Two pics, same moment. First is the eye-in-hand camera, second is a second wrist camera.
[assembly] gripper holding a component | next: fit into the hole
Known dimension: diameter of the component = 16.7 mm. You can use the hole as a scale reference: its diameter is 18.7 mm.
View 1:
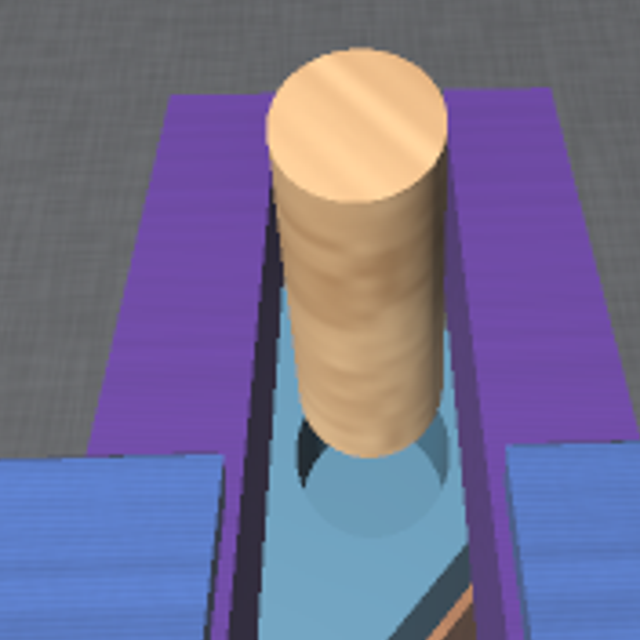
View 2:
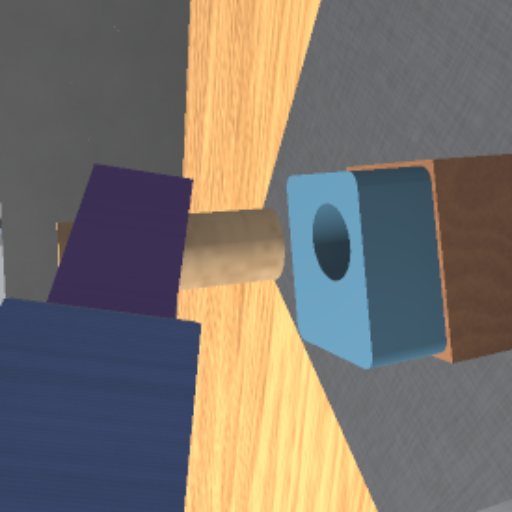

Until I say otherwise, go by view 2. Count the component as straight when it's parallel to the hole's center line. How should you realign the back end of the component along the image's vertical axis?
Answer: Tilt it down

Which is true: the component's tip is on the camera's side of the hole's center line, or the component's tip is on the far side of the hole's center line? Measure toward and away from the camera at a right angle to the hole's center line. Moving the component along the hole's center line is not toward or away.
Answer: far side

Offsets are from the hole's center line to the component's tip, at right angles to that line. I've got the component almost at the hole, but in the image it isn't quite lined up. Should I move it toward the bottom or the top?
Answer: bottom

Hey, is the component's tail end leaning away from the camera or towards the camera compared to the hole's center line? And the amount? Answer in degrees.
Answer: away, 3°

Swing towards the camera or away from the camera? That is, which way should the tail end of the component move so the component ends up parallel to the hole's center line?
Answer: towards
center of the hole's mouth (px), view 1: [373, 449]
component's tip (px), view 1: [371, 380]
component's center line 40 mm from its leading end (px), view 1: [359, 171]
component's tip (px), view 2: [271, 243]
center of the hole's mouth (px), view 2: [330, 241]
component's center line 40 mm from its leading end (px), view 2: [96, 259]
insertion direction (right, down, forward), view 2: [0.92, -0.04, 0.38]
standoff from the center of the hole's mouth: 14.8 mm
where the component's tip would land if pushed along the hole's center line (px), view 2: [327, 236]
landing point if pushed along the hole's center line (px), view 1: [371, 433]

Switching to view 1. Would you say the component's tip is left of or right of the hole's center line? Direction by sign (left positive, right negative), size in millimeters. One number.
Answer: 0.2

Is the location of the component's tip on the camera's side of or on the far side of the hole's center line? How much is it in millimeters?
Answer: far side, 1.8 mm

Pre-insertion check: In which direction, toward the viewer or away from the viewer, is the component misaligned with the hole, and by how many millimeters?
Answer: Away from the viewer, 1.8 mm
